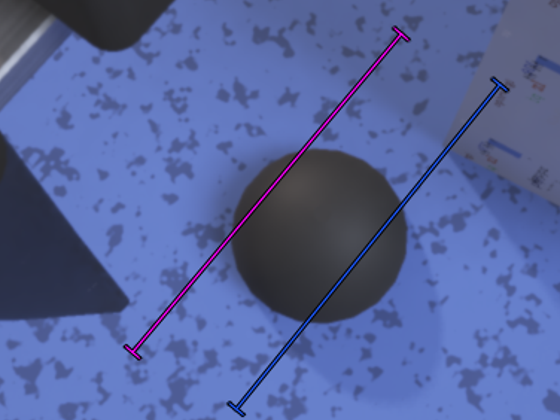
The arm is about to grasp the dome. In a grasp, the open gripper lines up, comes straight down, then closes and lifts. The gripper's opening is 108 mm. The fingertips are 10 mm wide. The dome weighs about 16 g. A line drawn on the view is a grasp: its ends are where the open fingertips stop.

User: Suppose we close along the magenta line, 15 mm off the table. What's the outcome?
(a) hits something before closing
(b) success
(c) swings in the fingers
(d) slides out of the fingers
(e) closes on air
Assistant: d
